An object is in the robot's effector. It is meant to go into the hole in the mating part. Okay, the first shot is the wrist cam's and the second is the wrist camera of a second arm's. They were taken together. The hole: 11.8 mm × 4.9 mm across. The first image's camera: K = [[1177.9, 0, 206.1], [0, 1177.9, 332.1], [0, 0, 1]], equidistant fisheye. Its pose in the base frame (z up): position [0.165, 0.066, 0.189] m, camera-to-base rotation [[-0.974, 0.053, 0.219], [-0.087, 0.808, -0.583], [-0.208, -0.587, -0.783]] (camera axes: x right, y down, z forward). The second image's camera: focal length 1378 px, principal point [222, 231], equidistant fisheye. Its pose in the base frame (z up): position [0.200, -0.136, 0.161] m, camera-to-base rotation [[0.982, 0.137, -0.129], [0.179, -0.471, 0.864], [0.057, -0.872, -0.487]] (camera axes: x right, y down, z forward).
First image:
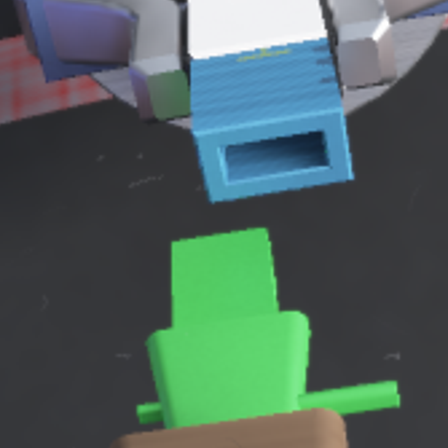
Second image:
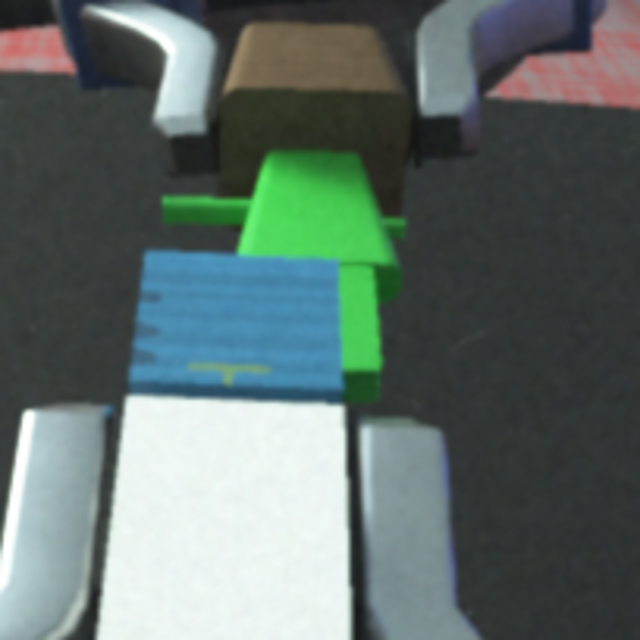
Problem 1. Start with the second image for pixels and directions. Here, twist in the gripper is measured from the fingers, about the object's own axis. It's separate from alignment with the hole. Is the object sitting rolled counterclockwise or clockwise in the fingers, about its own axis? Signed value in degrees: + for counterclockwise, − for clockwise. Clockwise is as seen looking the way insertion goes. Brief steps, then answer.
Across its tip, its midline runs from [264, 384] to [376, 386]
Square in the fingers, that would run from [265, 390] to [376, 380]
So it's rolled about 10° counterclockwise
Final answer: 10
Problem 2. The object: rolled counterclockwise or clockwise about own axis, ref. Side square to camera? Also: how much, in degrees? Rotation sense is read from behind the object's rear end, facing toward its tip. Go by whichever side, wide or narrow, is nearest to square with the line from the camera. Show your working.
Across its tip, its midline runs from [264, 384] to [376, 386]
Square to the camera, that would run from [264, 387] to [376, 383]
So it's rolled about 5° counterclockwise
Final answer: 5° counterclockwise
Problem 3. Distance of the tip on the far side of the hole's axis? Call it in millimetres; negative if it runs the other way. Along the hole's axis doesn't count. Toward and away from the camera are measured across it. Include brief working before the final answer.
The second image: tip at [320, 385], hole at [240, 294]
The first image: tip at [221, 248], hole at [274, 158]
Let g be the gap along the axis, d the offset away from the second image's camera, and s the offset to the right in the second image
s ≈ 7.7 mm
In the second image it looks -8.6 mm out along the axis: 0.66 g - 0.75 d + 0.03 s = -8.6
In the first image it looks 10.1 mm out along the axis: 0.57 g + 0.82 d + 0.01 s = 10.1
Solving: g = 0.3 mm, d = 12.0 mm
Final answer: 12.0
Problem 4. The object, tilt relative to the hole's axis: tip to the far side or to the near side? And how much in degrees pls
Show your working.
Tip at [320, 385]
50 mm back along its center line: [310, 107]
If it were straight, that would be at [314, 103]
The difference has a component of 3.9 px to the far side
At about 6.56 px/mm, that's 3.9 / 6.56 = 0.6 mm
Its rear end leans asin(0.6 / 50) = 1° that way, so its tip points to the near side
Final answer: 1° to the near side
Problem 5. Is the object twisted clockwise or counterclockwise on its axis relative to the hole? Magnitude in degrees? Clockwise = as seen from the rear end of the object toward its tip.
1° clockwise
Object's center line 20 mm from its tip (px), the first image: [229, 365]
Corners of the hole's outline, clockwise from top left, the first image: [219, 149], [322, 132], [328, 167], [227, 183]
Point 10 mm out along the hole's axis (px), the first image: [280, 210]
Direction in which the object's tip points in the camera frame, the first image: [-0.03, -0.69, 0.73]
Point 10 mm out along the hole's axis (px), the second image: [243, 227]
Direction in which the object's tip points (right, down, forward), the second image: [-0.03, 0.62, -0.79]
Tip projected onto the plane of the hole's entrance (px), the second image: [320, 387]
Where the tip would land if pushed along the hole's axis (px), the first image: [221, 247]
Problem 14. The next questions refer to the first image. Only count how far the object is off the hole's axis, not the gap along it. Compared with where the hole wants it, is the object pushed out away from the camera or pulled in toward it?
Pushed out
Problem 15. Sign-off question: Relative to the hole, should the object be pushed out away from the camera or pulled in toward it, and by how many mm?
In toward the camera, 12.4 mm
